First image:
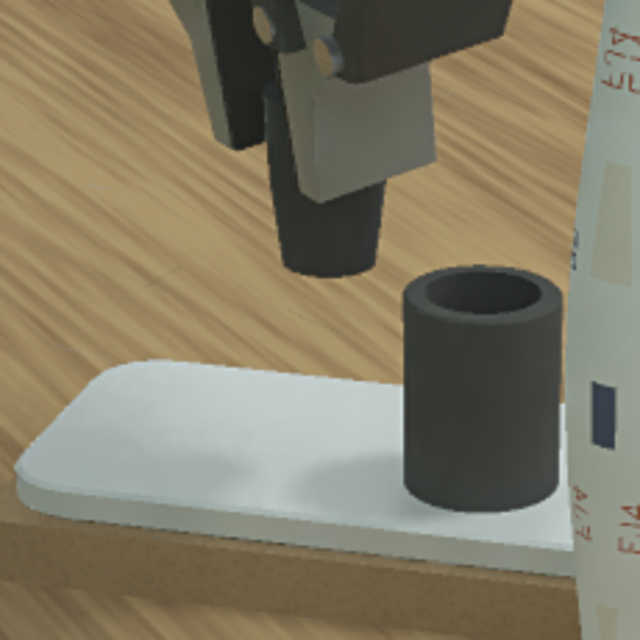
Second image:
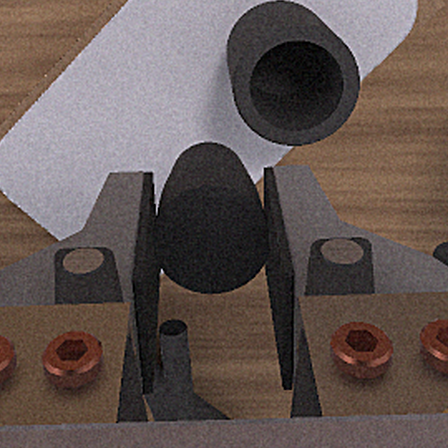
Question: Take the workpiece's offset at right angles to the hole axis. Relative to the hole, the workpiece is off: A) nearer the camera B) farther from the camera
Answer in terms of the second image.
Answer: B

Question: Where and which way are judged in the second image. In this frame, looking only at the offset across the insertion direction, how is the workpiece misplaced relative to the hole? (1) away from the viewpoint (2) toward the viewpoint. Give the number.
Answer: 1

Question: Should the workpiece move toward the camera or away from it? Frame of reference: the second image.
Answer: toward

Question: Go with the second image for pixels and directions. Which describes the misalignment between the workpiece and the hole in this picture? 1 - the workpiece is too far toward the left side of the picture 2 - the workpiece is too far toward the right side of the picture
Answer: 1
